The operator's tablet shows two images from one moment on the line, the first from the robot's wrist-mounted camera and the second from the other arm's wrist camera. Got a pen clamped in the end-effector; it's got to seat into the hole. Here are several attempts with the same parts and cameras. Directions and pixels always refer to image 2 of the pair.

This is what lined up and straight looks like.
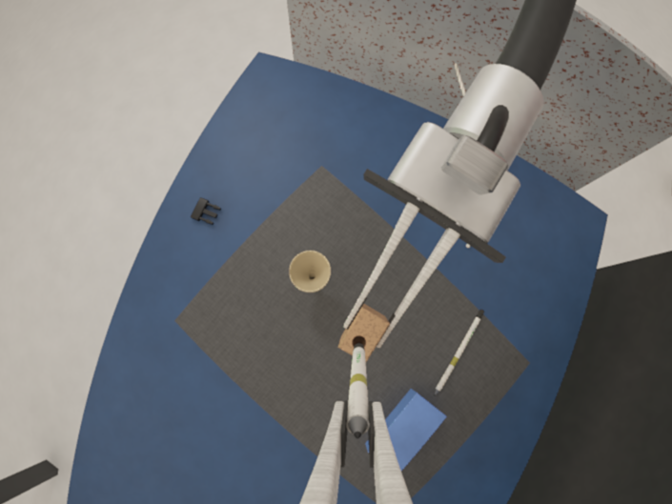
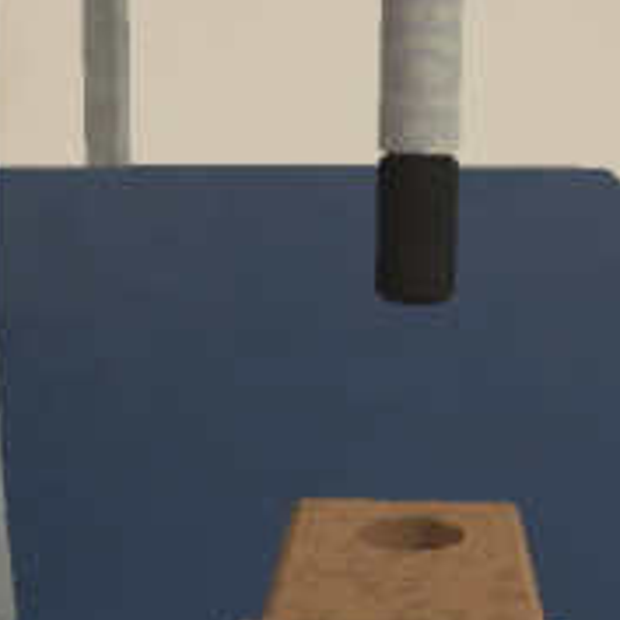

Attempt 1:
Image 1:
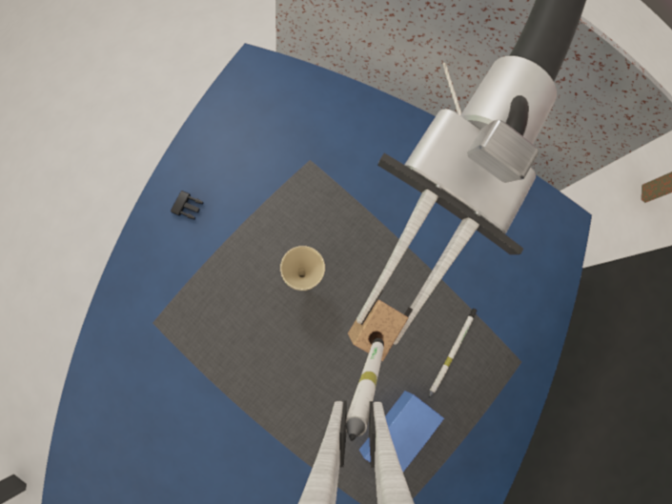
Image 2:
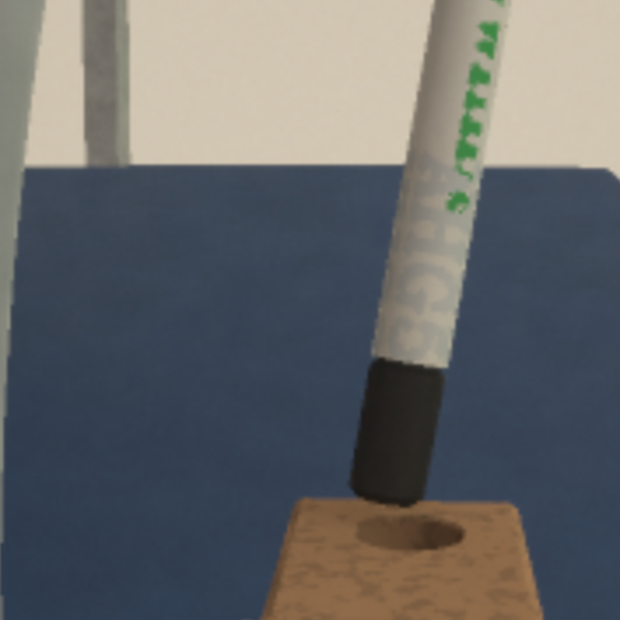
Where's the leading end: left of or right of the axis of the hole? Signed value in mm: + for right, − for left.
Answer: -2.5
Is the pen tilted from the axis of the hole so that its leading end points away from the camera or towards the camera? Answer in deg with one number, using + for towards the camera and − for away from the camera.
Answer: 9
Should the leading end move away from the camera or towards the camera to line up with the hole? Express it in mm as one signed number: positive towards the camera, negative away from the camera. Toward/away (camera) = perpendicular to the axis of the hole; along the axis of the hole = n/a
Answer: 1.6

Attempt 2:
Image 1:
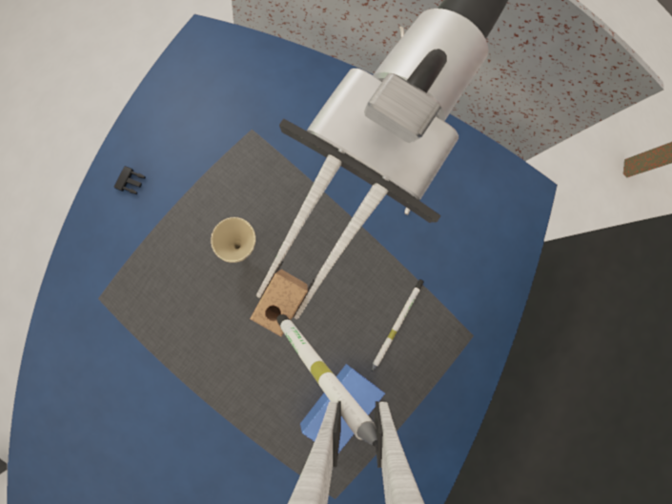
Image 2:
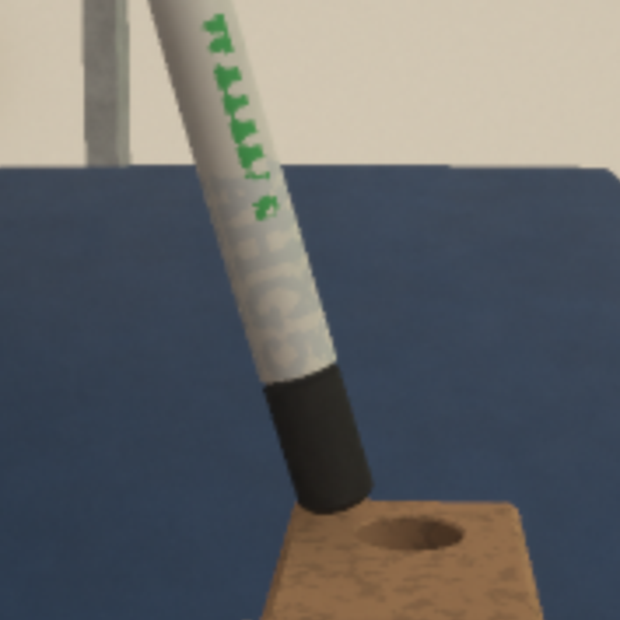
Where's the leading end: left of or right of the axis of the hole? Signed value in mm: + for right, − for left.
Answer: -6.9
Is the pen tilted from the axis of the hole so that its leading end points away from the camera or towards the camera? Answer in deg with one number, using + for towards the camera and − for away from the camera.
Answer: -2

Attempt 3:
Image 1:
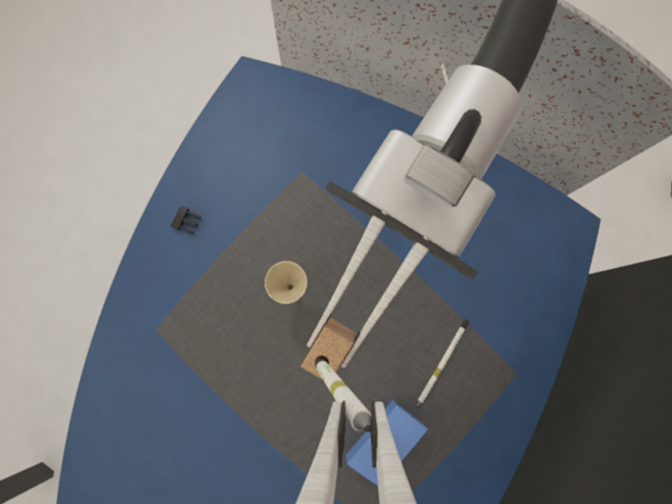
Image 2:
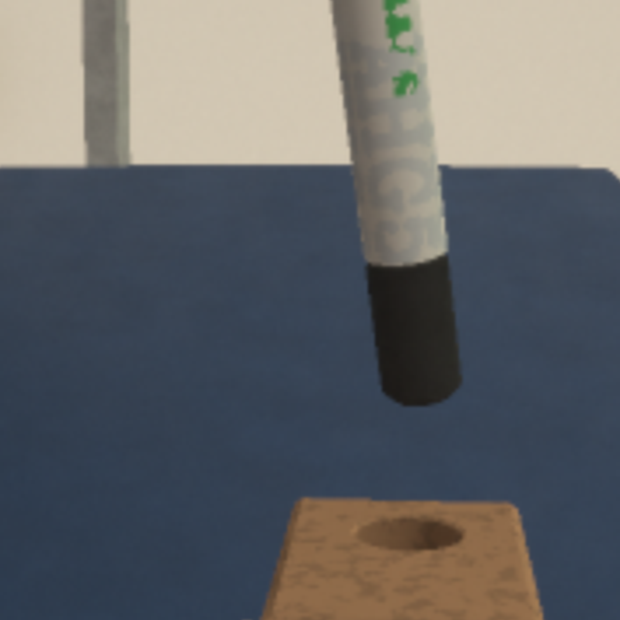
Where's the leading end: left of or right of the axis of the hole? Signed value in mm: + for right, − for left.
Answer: 1.0
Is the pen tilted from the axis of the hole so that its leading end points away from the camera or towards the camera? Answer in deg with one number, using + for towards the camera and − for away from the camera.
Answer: -11
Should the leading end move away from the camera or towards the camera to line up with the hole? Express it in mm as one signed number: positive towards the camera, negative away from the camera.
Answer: -2.4

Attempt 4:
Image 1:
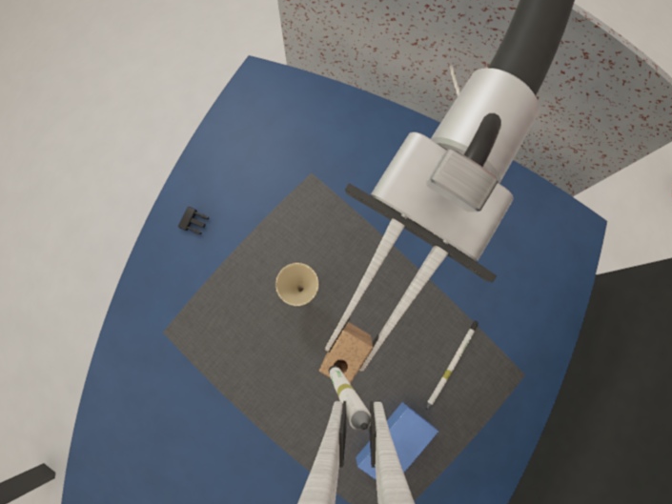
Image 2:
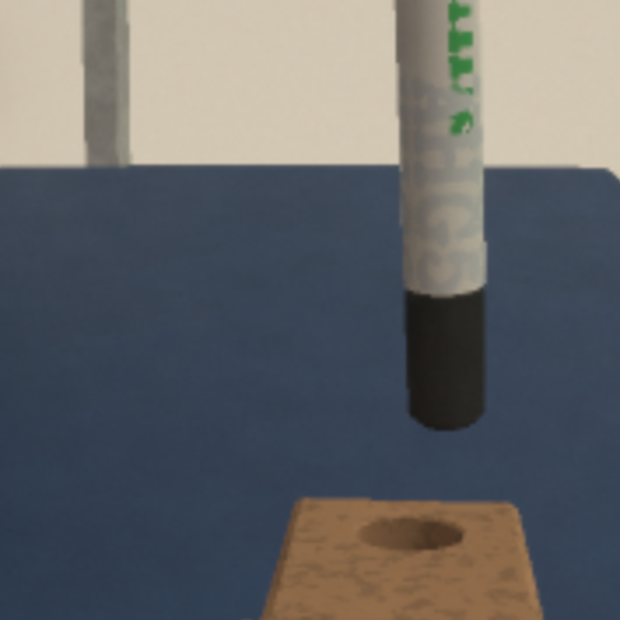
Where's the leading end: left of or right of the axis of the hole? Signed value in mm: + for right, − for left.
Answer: 3.4
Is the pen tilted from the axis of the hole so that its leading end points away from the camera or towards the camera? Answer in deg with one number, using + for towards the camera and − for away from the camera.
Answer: -10
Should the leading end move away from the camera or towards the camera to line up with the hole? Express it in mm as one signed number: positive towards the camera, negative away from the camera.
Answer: 2.1

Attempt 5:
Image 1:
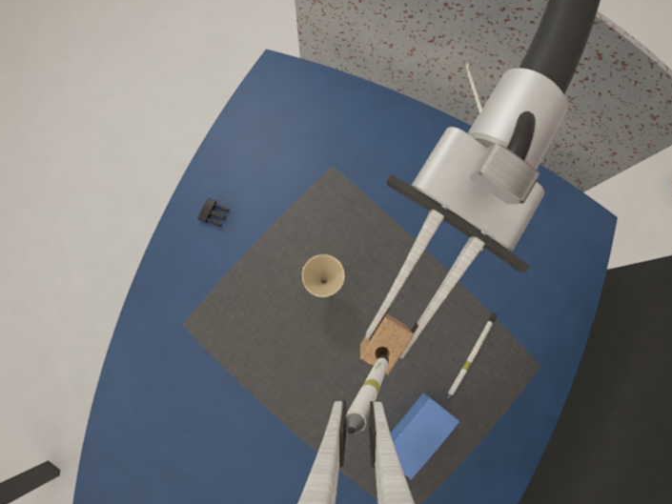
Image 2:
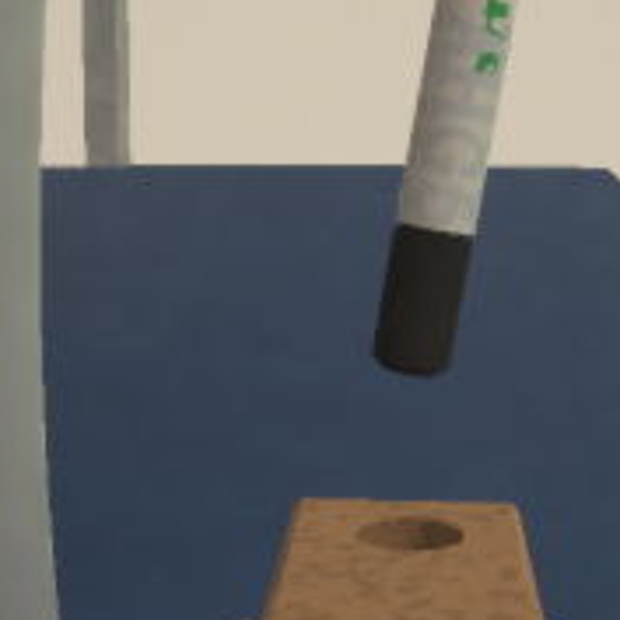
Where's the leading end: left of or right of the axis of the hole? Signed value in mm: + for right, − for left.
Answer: -0.4
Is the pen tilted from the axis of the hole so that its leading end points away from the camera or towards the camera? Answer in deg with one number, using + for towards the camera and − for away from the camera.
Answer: 0
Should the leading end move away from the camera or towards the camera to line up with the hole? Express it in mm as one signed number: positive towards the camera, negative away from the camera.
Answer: 1.0
